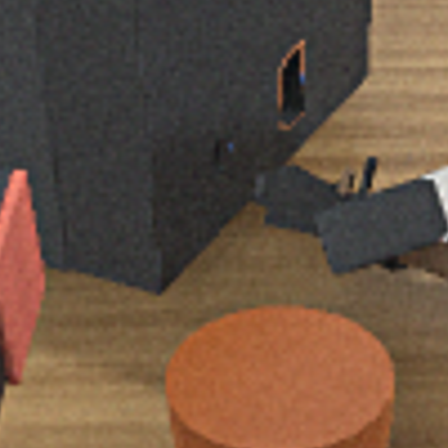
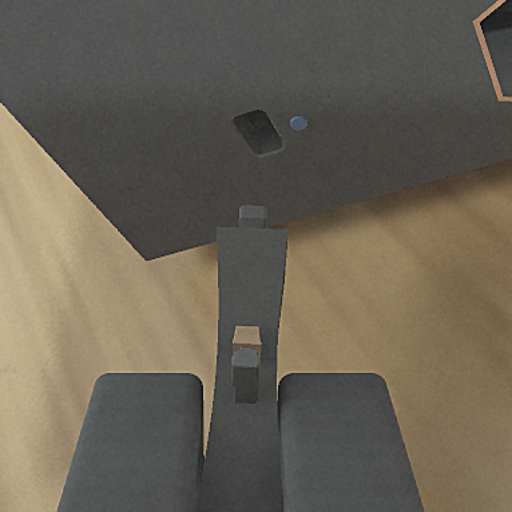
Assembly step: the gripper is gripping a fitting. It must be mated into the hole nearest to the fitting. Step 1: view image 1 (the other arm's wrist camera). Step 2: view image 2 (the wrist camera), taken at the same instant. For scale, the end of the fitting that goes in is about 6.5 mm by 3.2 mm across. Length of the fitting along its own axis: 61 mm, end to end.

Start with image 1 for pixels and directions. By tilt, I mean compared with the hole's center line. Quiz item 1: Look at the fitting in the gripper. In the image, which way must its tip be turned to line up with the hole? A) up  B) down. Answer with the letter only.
B

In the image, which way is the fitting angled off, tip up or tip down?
Tip up

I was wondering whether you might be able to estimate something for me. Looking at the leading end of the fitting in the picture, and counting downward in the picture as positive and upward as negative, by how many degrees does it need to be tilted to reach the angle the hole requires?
+5.2°

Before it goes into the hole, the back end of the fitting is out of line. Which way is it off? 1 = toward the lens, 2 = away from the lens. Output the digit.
1

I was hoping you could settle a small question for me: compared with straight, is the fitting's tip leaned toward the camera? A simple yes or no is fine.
No

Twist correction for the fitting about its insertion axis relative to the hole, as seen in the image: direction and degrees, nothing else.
counterclockwise 24.2°

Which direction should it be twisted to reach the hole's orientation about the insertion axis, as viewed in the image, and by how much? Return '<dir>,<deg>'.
counterclockwise,24.2

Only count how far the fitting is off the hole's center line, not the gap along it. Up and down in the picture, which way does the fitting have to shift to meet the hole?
Up

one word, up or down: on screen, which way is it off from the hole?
down
